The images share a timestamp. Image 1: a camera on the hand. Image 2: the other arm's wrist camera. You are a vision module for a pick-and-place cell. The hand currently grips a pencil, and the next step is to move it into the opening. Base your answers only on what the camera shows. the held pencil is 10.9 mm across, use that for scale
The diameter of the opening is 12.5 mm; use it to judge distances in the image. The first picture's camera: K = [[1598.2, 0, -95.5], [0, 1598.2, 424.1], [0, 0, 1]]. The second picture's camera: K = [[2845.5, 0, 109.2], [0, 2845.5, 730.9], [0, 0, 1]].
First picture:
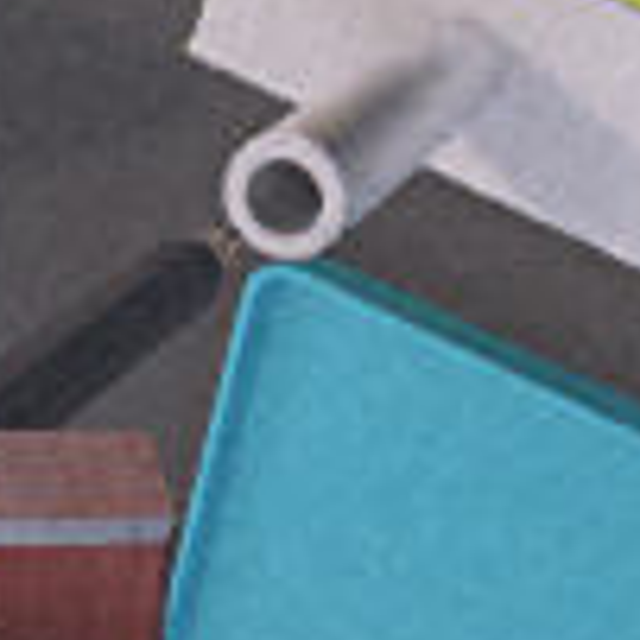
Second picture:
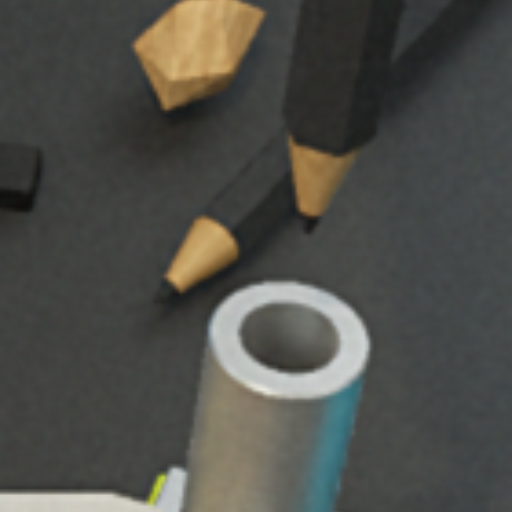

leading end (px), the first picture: (237, 232)
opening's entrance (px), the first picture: (283, 198)
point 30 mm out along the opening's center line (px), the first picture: (197, 264)
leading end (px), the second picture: (307, 231)
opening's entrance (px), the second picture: (289, 337)
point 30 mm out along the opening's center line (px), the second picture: (326, 146)
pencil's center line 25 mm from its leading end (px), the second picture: (340, 60)
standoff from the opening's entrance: 16.9 mm
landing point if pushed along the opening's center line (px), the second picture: (287, 336)
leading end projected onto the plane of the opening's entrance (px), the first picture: (284, 196)

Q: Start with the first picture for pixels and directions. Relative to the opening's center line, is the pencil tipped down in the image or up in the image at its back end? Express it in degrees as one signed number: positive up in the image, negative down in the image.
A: -0.2
